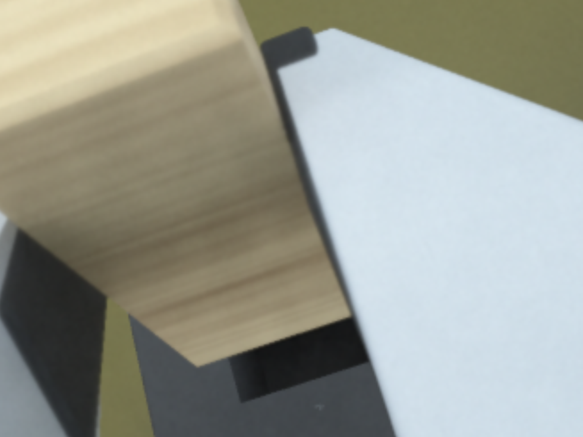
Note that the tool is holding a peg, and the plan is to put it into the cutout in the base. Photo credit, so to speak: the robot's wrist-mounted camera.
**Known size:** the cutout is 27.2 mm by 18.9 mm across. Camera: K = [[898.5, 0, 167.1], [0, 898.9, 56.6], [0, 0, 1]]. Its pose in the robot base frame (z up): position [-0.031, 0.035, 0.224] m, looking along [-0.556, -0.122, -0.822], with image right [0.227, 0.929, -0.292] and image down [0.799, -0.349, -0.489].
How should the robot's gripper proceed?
It's lined up and straight, so push it straight in.
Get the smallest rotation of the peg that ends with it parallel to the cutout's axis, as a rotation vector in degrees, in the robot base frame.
[0, 0, 0]
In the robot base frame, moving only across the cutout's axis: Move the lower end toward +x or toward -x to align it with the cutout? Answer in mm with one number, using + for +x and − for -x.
0
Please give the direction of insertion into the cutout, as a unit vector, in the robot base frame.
[0.00, 0.00, -1.00]
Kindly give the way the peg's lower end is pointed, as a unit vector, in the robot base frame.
[0.00, 0.00, -1.00]
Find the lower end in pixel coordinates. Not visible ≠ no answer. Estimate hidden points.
(263, 284)
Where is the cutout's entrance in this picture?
(295, 329)
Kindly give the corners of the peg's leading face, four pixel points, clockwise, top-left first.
(180, 262), (319, 213), (353, 308), (204, 358)
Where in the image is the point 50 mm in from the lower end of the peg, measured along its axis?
(172, 158)
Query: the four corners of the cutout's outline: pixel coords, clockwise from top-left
(213, 304), (347, 259), (383, 357), (240, 403)
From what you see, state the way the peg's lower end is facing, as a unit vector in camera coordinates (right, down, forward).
[0.29, 0.49, 0.82]
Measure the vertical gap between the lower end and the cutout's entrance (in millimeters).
30 mm
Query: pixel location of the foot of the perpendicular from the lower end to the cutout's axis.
(262, 284)
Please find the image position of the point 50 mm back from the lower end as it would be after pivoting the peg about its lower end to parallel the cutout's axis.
(172, 160)
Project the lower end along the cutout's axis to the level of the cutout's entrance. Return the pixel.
(296, 329)
